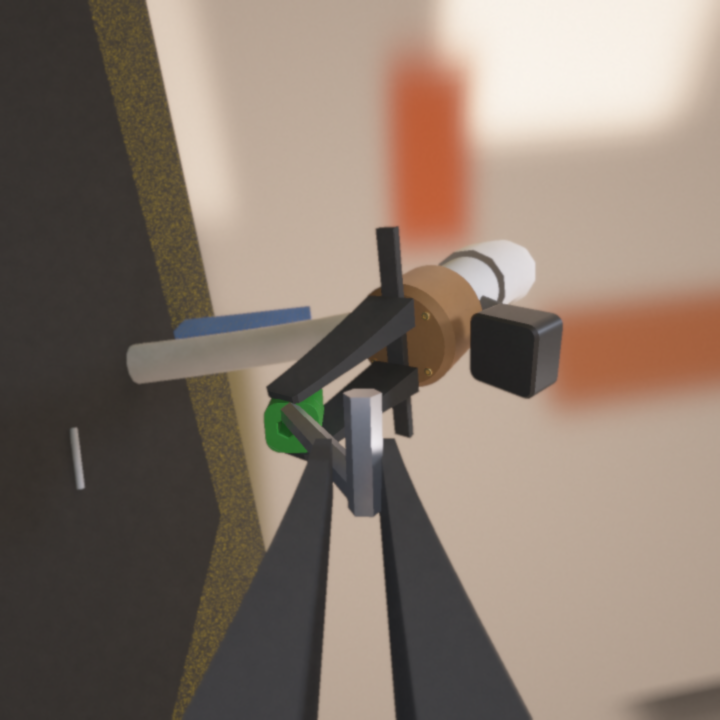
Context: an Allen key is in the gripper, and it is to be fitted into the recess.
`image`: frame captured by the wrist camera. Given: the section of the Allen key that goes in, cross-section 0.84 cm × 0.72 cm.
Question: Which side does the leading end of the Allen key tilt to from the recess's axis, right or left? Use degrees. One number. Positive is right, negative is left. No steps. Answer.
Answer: -19
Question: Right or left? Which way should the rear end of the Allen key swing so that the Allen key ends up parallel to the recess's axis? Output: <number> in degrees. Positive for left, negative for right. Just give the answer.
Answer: +19
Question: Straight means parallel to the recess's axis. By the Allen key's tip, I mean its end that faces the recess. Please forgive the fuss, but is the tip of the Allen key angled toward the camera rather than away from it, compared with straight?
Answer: No
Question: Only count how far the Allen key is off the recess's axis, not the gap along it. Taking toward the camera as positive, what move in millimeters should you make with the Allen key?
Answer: -10.9 mm
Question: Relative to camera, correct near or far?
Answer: Far
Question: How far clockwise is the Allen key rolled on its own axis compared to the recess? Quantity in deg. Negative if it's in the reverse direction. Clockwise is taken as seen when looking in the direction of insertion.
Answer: +1
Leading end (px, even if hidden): [290, 412]
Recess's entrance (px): [287, 428]
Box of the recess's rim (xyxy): [277, 418, 297, 437]
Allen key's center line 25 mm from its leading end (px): [310, 433]
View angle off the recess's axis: 27°
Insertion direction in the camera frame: [-0.02, -0.28, 0.96]
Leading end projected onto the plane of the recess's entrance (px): [293, 403]
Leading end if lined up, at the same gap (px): [284, 438]
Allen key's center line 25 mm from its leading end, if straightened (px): [279, 444]
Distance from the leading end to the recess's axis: 10.9 mm
